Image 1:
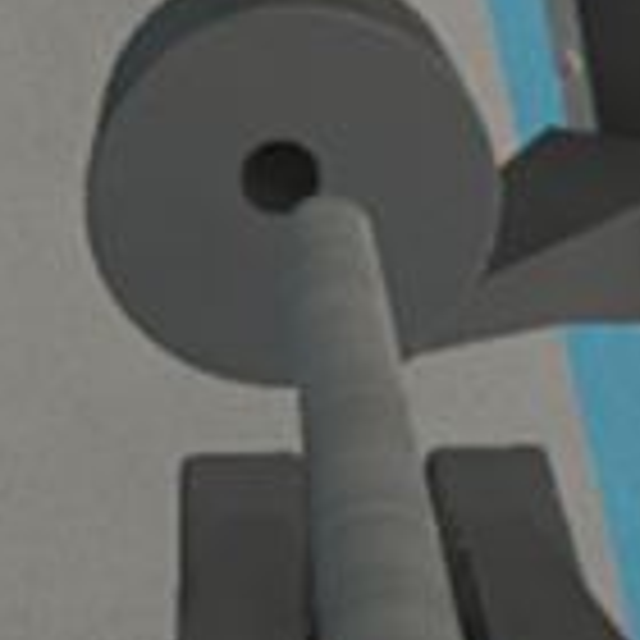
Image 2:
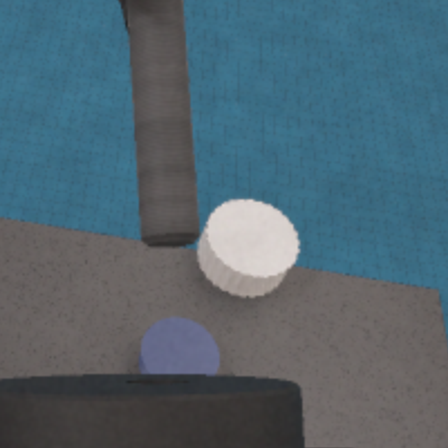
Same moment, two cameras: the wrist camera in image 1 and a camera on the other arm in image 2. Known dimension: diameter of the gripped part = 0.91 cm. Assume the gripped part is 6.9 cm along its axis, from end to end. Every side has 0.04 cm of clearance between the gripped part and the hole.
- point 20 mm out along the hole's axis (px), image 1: (289, 253)
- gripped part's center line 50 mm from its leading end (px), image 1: (377, 561)
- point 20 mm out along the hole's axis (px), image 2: (153, 254)
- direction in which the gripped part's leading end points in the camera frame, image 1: [-0.01, -0.33, 0.94]
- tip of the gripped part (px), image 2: (170, 244)
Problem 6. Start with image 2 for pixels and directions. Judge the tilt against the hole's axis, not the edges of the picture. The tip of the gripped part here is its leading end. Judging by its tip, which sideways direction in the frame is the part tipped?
Right
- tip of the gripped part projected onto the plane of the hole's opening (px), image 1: (311, 153)
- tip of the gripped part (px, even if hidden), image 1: (326, 230)
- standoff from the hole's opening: 21.1 mm
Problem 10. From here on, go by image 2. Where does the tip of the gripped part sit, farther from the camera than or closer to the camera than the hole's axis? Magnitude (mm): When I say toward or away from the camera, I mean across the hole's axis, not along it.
closer, 4.0 mm
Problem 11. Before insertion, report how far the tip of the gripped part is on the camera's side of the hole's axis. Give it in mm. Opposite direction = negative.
+4.0
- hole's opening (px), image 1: (280, 178)
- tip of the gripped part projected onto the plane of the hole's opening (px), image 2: (175, 383)
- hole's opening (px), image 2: (157, 381)
